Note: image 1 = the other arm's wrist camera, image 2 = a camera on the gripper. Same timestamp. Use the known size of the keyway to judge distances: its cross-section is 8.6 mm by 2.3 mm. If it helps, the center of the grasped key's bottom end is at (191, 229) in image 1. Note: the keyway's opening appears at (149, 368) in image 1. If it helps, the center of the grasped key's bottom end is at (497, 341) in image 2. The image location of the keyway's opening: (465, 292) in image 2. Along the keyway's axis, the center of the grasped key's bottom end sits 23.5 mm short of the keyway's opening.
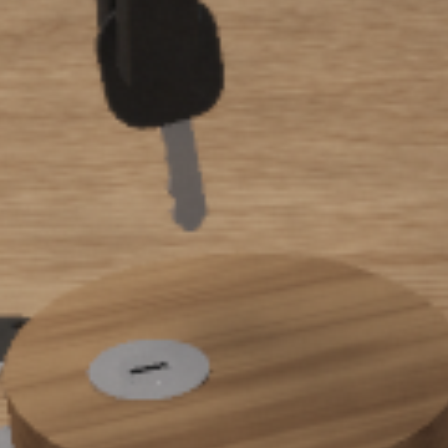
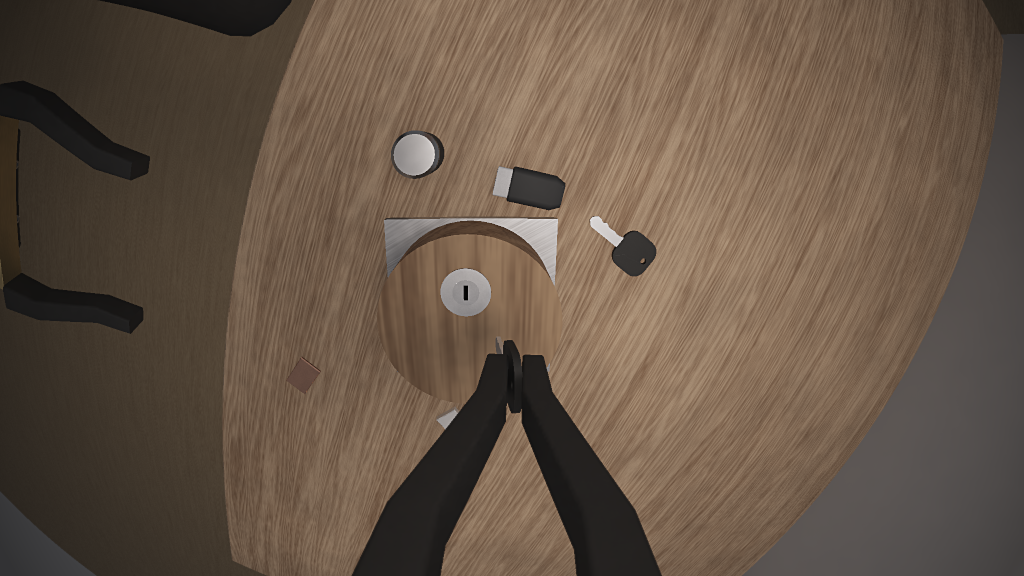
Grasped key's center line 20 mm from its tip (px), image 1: (176, 144)
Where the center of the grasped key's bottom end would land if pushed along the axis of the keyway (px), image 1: (195, 322)

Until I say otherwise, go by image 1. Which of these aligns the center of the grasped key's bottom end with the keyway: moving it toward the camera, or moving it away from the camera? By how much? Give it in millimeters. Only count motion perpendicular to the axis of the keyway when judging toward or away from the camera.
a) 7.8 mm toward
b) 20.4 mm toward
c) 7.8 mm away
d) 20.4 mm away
b
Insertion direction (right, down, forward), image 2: [-0.06, -0.33, 0.94]
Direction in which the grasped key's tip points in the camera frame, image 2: [-0.18, -0.24, 0.95]

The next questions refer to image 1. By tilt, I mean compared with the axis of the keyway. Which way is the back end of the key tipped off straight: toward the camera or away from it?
The back end is tipped away from the camera.
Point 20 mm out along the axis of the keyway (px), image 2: (463, 307)
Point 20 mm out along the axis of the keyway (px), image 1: (143, 287)
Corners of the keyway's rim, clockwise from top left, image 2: (463, 285), (467, 285), (468, 300), (463, 300)
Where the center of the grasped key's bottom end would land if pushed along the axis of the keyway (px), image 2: (496, 322)
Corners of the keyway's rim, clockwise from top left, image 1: (128, 370), (165, 362), (169, 366), (132, 374)
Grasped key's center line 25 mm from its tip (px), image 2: (506, 362)

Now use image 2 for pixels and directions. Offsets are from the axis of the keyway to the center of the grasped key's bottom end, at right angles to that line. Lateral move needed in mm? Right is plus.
-16.6 mm
